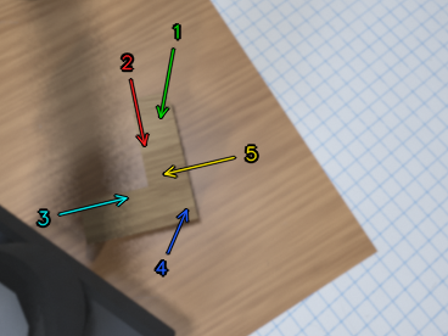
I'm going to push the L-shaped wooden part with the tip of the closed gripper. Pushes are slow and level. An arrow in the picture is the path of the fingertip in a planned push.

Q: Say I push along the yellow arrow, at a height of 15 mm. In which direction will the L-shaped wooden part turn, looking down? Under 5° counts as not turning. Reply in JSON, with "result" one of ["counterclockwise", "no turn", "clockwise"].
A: {"result": "no turn"}
